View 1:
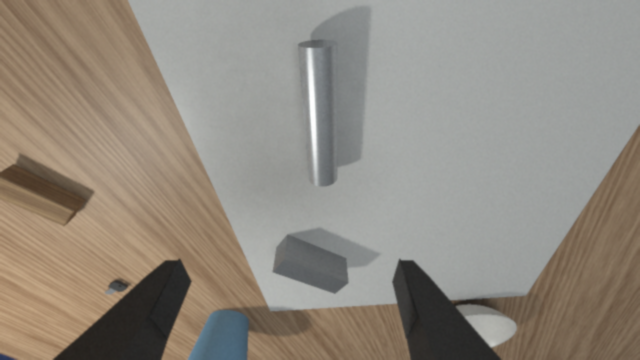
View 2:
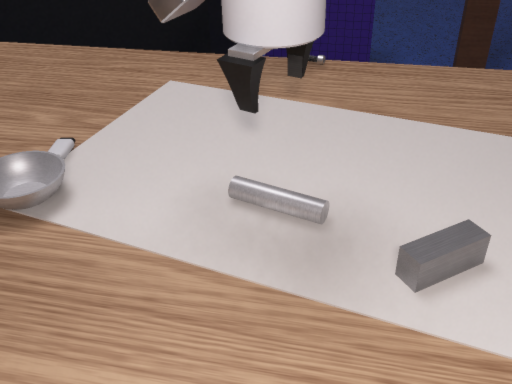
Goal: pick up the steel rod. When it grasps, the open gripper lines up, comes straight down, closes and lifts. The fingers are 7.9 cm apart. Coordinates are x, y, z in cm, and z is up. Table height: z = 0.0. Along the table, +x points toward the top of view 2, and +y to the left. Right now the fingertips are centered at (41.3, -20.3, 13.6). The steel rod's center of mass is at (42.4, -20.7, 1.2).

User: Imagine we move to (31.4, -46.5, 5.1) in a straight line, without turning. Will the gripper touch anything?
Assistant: No.
